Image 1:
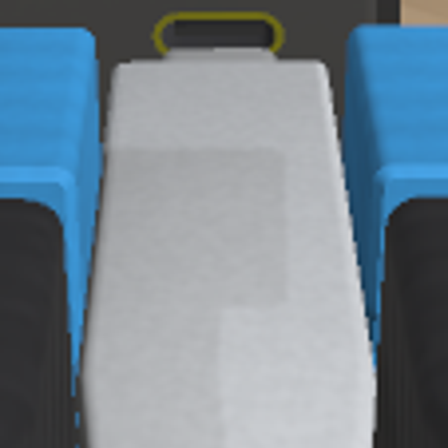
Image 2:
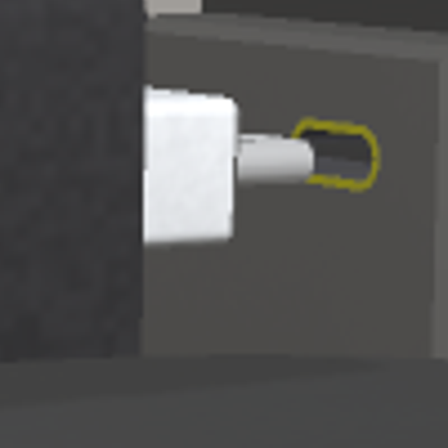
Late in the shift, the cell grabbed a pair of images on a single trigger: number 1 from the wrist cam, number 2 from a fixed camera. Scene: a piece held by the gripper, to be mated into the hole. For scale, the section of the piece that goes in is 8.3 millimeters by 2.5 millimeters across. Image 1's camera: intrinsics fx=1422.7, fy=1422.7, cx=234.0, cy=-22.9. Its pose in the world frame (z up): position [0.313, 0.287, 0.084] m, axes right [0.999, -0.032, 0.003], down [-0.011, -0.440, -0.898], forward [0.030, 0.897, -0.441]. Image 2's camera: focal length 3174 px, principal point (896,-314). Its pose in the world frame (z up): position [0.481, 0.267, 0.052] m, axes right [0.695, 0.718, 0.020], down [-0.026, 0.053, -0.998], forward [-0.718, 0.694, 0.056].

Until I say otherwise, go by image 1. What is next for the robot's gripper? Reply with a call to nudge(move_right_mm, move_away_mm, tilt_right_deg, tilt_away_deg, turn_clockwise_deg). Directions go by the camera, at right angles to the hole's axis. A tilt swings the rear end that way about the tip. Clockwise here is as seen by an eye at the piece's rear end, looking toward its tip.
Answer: nudge(0.0, 0.0, 0, 1, 0)
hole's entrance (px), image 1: (218,36)
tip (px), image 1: (219,62)
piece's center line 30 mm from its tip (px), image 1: (224,336)
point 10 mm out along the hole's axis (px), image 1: (219,106)
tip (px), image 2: (279,157)
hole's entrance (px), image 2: (334,154)
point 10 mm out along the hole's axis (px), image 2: (192,162)
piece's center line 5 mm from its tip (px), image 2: (207,160)
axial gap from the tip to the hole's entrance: 3.9 mm
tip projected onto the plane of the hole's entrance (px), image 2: (334,154)
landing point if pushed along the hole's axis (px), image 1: (218,36)
